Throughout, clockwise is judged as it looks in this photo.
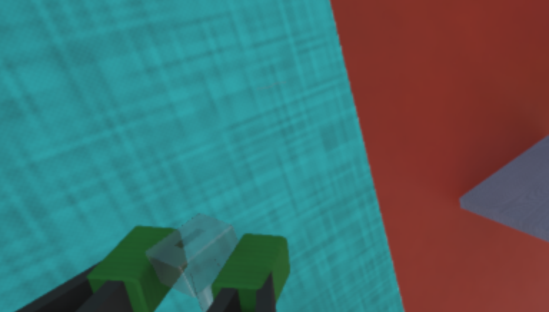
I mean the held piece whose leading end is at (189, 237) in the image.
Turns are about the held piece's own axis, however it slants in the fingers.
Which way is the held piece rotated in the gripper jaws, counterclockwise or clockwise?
Clockwise
